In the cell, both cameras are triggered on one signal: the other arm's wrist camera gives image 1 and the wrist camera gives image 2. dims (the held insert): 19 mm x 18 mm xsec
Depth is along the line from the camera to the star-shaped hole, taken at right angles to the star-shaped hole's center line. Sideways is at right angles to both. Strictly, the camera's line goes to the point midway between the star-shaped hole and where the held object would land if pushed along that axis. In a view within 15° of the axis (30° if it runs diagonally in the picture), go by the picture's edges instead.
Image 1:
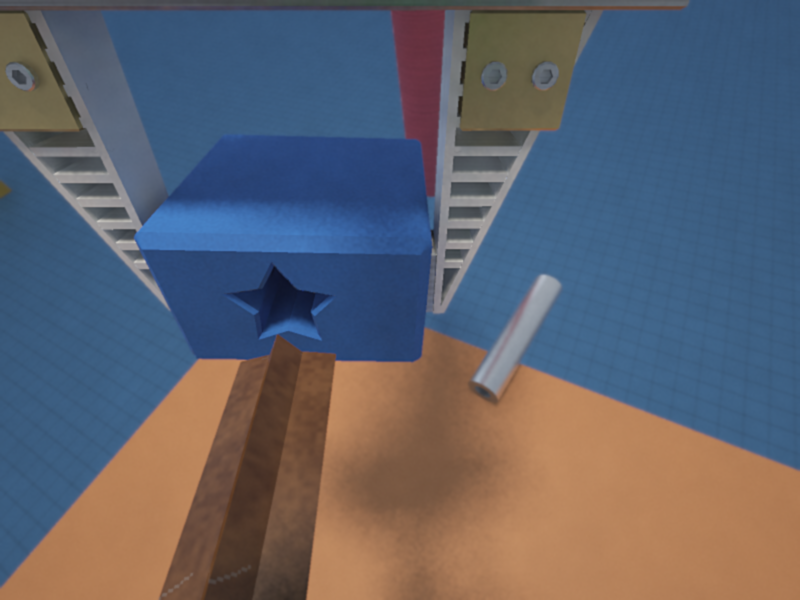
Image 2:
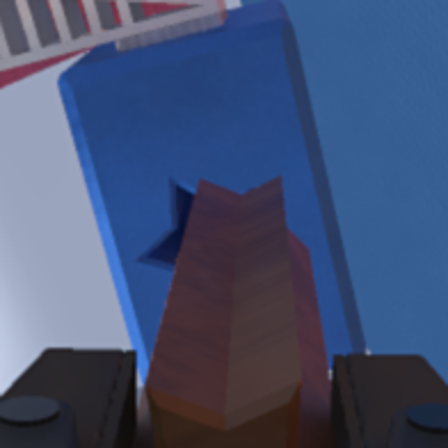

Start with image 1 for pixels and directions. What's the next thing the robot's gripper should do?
Turn the held insert 6.8° clockwise, as seen from its rear end. Shift the held insert 5 mm left and 4 mm toward the camera. Then guide it straight in.
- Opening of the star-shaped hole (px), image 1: (282, 308)
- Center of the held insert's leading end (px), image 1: (293, 364)
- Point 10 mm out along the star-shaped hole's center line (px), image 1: (271, 344)
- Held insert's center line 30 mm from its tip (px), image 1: (257, 527)
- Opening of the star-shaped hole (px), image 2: (212, 242)
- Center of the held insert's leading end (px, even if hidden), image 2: (243, 230)
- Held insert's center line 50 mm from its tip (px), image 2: (236, 334)
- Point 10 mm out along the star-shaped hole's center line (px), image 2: (210, 260)
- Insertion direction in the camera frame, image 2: [-0.02, -0.28, 0.96]
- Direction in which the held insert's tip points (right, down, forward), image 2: [-0.01, -0.25, 0.97]
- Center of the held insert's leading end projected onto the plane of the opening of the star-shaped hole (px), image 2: (243, 214)
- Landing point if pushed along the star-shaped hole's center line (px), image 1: (302, 327)
